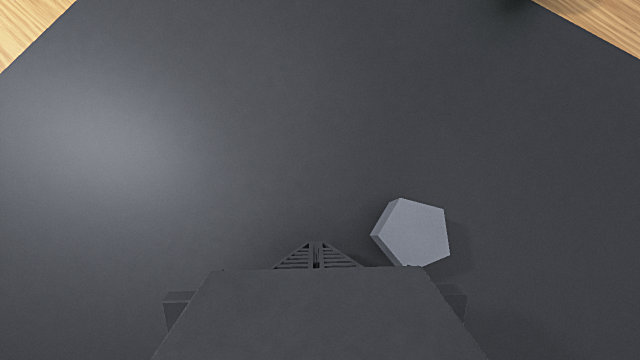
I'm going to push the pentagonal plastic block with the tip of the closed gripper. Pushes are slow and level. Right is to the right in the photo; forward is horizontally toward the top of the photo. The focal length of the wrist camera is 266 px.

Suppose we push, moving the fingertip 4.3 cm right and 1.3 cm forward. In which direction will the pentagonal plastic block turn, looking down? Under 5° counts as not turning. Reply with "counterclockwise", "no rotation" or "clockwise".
clockwise

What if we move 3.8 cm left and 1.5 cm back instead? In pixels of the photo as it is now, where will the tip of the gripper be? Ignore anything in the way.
(243, 282)
